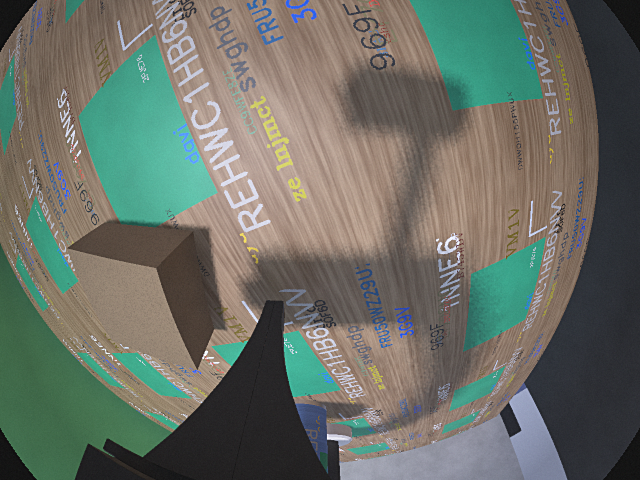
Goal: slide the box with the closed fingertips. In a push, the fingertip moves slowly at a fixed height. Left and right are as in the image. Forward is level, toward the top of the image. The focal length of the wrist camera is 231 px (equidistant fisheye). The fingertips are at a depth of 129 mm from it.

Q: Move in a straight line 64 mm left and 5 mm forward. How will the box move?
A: It slides along with almost no turn.

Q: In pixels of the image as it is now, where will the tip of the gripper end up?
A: (180, 293)

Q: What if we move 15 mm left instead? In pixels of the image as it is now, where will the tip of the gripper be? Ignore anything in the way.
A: (251, 305)

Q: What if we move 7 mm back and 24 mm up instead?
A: (271, 346)
